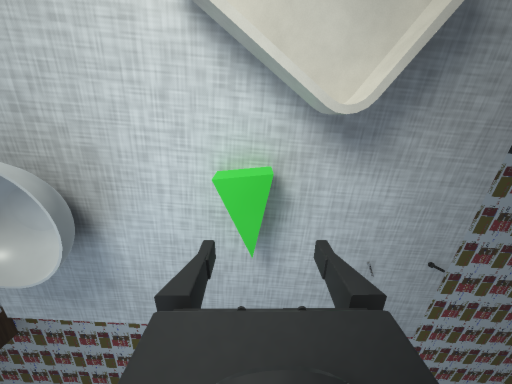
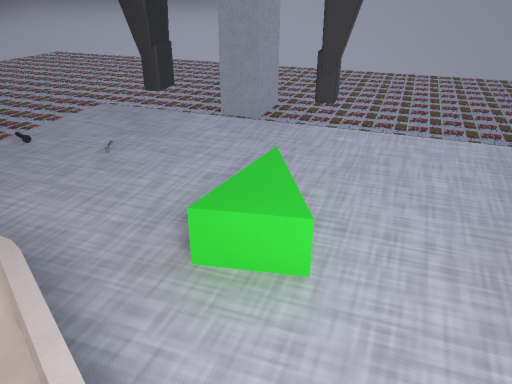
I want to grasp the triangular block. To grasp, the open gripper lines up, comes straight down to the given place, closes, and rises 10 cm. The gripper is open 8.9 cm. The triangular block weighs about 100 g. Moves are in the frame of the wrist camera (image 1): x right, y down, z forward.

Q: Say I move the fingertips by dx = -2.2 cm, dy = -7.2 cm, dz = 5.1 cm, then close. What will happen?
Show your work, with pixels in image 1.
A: Open fingertips: (205, 173) and (283, 174)
Their height above the table: 0.8 cm
Way in: clear.
The fingers overlap it by 2.6 cm from their tips.
Width at the pads: 6.3 cm
Once gripped, the pads press on it head-on.
Weight: about 100 g
Center of mass: (246, 200), 3.1 cm horizontally from the middle of where it's gripped
The pads can hold that.
Answer: It's held firmly, and lifts cleanly.
